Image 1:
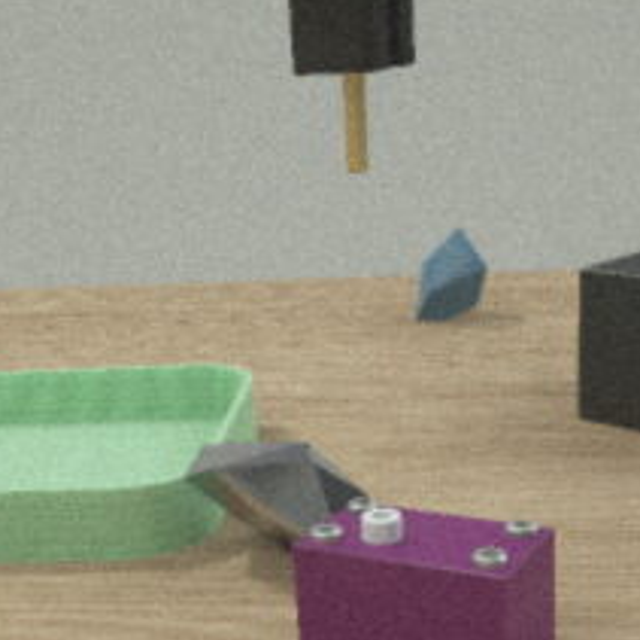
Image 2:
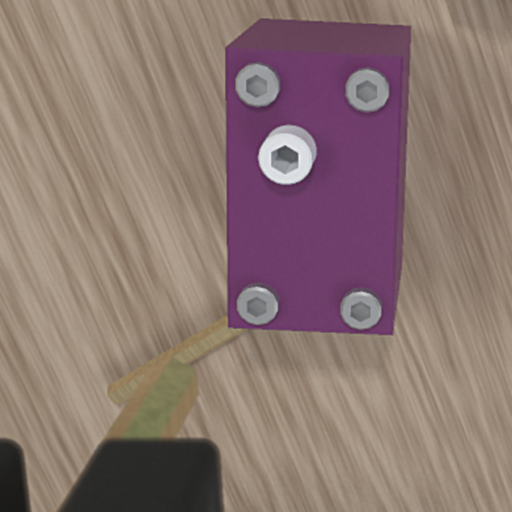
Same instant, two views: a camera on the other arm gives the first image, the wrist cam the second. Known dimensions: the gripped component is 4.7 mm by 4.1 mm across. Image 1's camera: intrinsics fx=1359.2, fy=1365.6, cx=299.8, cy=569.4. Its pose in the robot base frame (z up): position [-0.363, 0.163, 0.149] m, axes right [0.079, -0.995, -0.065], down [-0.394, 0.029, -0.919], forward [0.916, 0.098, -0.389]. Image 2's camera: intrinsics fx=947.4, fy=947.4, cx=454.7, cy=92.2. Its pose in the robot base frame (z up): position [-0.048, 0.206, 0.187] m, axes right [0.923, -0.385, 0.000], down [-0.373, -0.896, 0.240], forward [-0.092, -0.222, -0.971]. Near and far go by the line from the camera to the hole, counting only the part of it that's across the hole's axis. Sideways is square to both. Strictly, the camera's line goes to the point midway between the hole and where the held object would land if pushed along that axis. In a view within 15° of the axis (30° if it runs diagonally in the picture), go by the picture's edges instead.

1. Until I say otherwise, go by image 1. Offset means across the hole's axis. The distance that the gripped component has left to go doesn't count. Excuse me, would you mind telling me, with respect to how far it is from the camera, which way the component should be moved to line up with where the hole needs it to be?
Nearer the camera

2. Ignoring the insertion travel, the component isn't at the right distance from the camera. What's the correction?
Bring it closer to the camera.

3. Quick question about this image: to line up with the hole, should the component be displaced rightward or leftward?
It should be displaced rightward.

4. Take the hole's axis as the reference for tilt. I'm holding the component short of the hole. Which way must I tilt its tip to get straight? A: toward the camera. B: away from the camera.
A

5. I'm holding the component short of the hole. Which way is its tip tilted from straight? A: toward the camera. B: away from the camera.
B
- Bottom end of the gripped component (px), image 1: (357, 171)
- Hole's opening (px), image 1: (381, 515)
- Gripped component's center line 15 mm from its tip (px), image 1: (354, 91)
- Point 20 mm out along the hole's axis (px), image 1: (377, 425)
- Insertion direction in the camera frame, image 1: [0.07, 0.92, 0.39]
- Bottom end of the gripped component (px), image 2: (175, 379)
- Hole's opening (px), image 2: (284, 159)
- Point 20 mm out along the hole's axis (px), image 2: (259, 204)
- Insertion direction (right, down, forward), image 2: [0.00, -0.24, 0.97]
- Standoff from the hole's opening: 70.6 mm
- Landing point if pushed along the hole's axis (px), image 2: (304, 139)
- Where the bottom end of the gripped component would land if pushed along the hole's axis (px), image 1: (373, 508)
